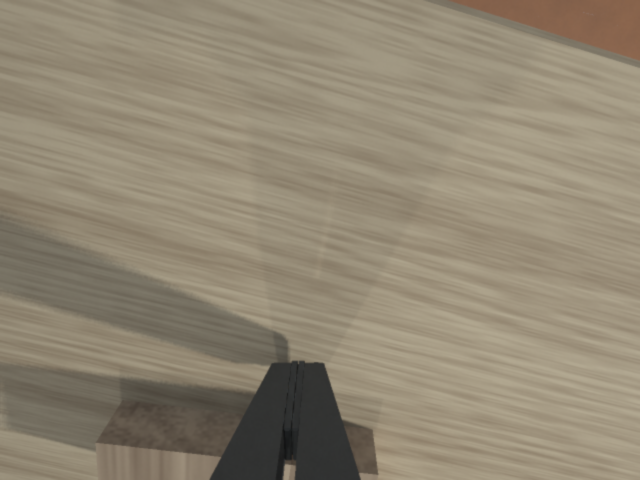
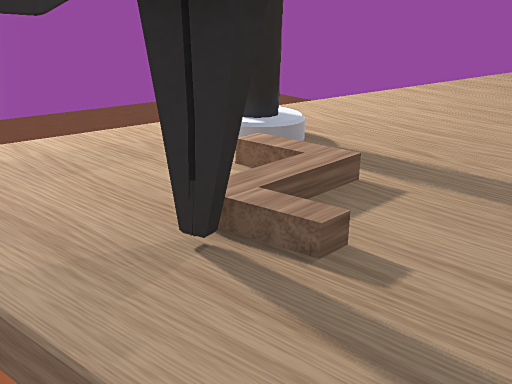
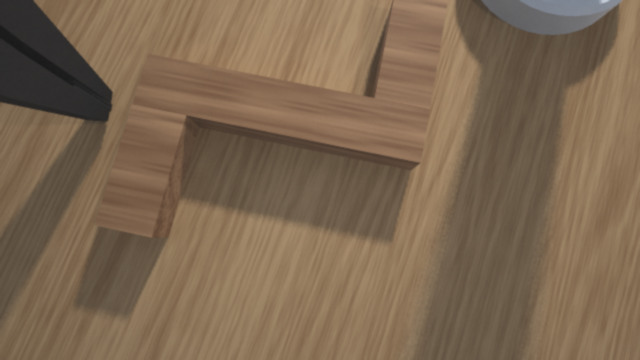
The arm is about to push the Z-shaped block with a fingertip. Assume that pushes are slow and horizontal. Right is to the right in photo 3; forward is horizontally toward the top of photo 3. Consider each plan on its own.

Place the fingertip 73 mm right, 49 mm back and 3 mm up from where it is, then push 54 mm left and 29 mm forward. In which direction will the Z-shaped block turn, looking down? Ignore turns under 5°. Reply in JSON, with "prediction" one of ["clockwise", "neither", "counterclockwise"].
{"prediction": "clockwise"}

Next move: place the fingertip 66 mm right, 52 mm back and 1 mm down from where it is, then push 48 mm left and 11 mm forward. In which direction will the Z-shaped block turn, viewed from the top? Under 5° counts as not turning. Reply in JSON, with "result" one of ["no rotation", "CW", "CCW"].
{"result": "CW"}

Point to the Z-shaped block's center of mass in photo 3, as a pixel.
[282, 113]

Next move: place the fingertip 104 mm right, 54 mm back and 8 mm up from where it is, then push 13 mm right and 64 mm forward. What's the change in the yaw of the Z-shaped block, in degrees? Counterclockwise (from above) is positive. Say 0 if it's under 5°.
18

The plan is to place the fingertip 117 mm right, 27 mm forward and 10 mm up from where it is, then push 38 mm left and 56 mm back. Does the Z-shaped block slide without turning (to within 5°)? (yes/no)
yes

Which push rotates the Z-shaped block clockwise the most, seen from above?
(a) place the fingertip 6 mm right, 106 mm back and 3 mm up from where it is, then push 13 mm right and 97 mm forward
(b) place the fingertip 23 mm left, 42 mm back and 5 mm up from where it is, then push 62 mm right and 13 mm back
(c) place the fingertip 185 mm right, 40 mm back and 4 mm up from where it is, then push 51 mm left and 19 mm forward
(a)

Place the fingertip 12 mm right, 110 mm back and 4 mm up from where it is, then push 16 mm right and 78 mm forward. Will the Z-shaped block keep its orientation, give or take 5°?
No

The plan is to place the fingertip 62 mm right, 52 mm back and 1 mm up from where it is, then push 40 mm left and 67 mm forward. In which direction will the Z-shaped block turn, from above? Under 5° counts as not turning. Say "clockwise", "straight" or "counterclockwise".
clockwise

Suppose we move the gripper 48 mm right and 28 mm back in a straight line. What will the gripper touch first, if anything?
The Z-shaped block

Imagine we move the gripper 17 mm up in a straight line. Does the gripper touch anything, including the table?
No.

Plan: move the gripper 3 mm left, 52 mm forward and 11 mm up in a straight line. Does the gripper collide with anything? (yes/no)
no
